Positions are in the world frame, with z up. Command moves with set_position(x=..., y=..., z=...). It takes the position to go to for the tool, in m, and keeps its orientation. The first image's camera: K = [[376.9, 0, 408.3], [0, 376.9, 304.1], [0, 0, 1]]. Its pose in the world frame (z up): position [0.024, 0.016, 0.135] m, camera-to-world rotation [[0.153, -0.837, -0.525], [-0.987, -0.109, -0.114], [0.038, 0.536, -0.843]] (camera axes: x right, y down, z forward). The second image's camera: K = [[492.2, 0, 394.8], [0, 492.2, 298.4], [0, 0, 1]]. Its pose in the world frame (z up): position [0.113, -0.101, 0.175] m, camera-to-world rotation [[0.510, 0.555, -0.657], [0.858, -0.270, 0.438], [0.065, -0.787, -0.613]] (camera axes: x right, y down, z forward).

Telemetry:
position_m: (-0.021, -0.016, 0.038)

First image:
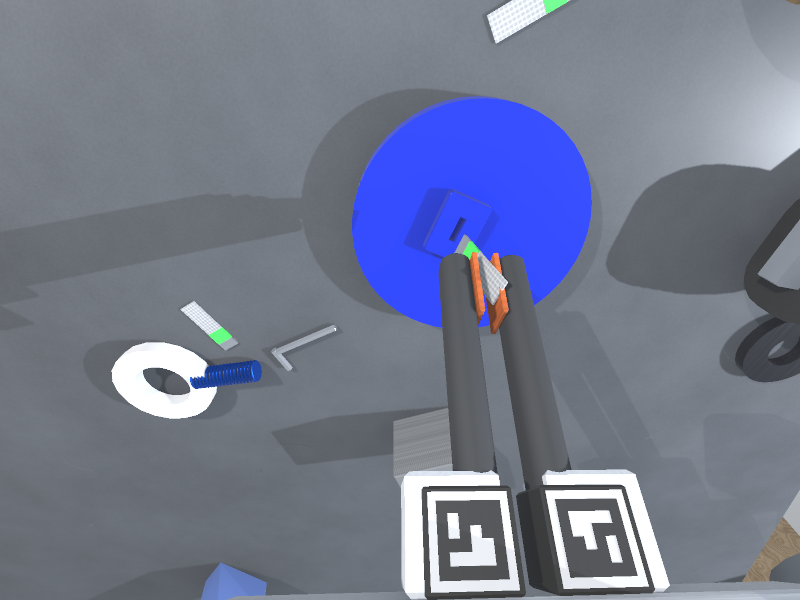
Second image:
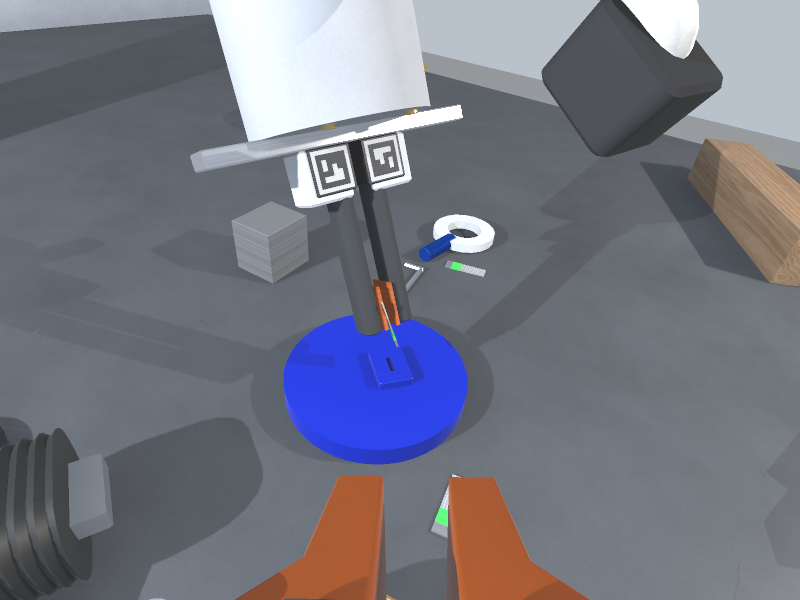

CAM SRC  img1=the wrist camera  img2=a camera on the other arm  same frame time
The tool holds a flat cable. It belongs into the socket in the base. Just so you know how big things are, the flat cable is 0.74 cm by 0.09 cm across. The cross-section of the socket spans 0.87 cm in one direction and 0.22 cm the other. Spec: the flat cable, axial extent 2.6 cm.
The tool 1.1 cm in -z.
set_position(x=-0.021, y=-0.016, z=0.027)
